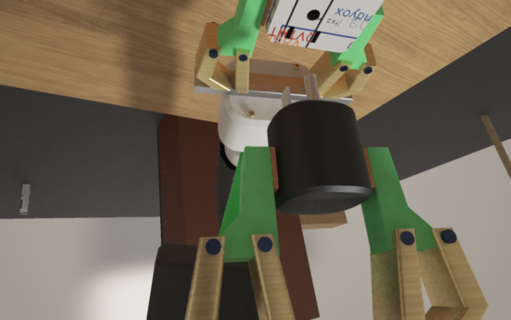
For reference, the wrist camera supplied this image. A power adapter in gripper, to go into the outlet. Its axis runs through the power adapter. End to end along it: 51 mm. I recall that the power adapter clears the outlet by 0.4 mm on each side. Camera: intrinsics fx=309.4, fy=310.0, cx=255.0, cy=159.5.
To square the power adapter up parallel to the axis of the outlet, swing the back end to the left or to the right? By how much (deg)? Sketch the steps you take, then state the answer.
Leading end at x=303, y=85
50 mm back along its center line: x=321, y=202
If it were straight, that would be at x=321, y=202
The difference has a component of 0.0 px to the right
At about 2.9 px/mm, that's 0.0 / 2.9 = 0.0 mm
Its back end leans asin(0.0 / 50) = 0° that way
Answer: 0°
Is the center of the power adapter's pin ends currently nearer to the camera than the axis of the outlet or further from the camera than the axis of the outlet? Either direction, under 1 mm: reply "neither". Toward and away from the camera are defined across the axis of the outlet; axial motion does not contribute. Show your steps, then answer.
Leading end at x=303, y=85, outlet at x=307, y=26
Gap along the axis ≈ 27.9 mm
Pushed straight in, it lands at x=295, y=34
Its miss has a component of 5.1 px further from the camera
Scale that way ≈ 1.7 px/mm
Offset = 5.1 / 1.7 = 3.0 mm
Answer: Further
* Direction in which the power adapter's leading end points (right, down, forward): [-0.06, -0.92, 0.40]
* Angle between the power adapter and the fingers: 0°
